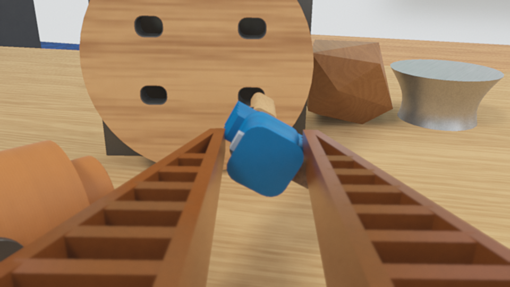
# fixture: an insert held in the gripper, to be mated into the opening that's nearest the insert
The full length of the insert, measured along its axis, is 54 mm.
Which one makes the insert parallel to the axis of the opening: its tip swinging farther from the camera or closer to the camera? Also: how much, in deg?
0 degrees
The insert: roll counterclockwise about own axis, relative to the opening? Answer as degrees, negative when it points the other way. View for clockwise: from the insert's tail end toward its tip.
-29
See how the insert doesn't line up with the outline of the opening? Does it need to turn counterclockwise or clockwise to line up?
counterclockwise
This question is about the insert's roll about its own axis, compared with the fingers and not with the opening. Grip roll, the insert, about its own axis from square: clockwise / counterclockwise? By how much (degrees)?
clockwise, 29 degrees
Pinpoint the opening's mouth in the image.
(251, 96)
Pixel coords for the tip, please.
(262, 102)
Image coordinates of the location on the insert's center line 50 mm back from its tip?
(264, 157)
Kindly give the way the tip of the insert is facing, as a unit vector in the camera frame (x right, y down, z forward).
[0.00, -0.37, 0.93]
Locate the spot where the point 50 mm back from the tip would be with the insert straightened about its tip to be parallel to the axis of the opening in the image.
(264, 157)
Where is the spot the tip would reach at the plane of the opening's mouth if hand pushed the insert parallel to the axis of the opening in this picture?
(262, 94)
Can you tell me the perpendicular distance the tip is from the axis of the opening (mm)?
4.3 mm
